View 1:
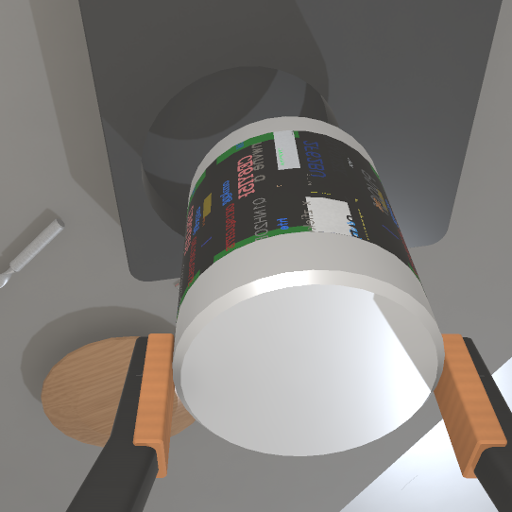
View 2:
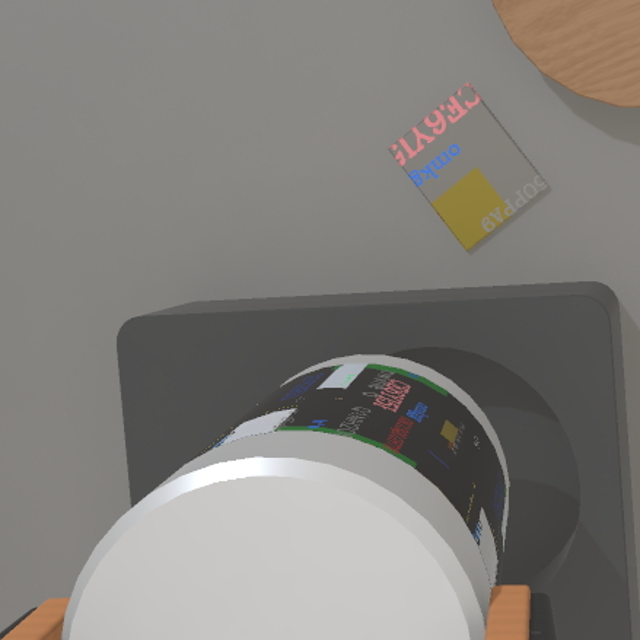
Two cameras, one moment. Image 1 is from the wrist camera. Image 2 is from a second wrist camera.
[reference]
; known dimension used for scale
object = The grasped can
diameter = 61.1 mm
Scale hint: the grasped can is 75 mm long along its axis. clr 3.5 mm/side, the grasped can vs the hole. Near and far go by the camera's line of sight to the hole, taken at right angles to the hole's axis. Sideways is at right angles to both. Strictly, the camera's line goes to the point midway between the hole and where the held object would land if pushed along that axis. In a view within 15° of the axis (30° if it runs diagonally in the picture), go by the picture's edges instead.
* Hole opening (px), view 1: x=243, y=167
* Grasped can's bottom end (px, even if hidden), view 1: x=283, y=203
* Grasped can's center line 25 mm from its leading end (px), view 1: x=289, y=249
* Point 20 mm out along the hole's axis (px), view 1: x=254, y=198
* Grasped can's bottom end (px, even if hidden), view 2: x=372, y=488
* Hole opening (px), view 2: x=438, y=488
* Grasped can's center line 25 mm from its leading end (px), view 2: x=347, y=533
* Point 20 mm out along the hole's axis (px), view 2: x=412, y=520
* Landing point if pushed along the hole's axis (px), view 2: x=394, y=466
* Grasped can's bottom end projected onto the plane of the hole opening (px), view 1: x=273, y=178
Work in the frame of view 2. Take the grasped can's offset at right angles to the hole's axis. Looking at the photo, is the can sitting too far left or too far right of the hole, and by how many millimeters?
Too far left, 10.6 mm
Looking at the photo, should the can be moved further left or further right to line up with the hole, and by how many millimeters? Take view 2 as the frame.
Further right, 10.6 mm
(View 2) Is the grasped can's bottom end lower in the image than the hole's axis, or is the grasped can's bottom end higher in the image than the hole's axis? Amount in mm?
5.0 mm higher
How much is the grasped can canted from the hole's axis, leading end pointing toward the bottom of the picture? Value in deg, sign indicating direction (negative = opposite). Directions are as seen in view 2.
0
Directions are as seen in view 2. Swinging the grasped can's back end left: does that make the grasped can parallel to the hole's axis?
Yes
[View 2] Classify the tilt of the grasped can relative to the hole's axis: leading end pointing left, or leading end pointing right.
Left
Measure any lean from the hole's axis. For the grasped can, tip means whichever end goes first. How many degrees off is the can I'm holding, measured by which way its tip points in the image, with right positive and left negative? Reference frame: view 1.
8°
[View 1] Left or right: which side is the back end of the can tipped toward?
Left
